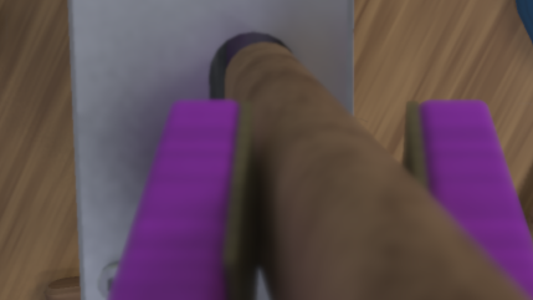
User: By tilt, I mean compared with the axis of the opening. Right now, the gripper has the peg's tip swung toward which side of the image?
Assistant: Left
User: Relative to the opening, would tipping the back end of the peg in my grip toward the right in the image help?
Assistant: No
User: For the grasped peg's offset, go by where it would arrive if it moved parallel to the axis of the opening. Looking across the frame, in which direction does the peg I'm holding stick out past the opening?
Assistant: To the right.
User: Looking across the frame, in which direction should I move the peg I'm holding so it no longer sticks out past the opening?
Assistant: To the left.
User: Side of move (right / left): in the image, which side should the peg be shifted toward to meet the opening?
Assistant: Left
